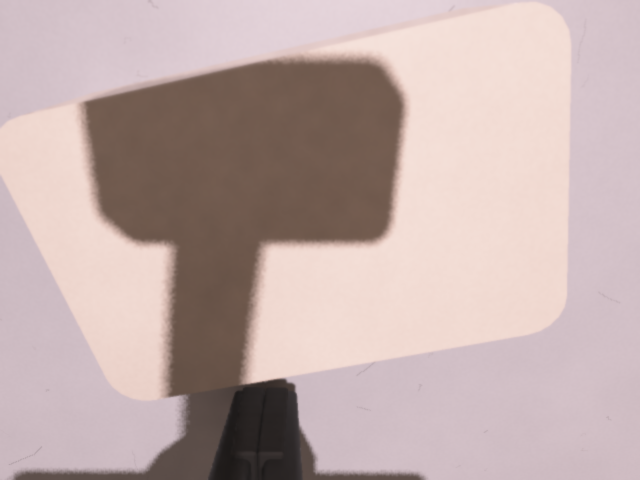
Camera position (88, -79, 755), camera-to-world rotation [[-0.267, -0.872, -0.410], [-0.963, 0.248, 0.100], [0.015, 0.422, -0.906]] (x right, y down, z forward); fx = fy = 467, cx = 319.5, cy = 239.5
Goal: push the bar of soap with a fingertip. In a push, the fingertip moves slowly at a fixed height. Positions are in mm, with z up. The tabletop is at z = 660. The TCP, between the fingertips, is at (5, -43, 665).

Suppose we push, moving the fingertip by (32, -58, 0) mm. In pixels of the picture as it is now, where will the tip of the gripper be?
(475, 243)

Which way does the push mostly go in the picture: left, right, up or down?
right

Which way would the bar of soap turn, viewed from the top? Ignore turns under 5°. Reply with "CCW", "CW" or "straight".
CCW
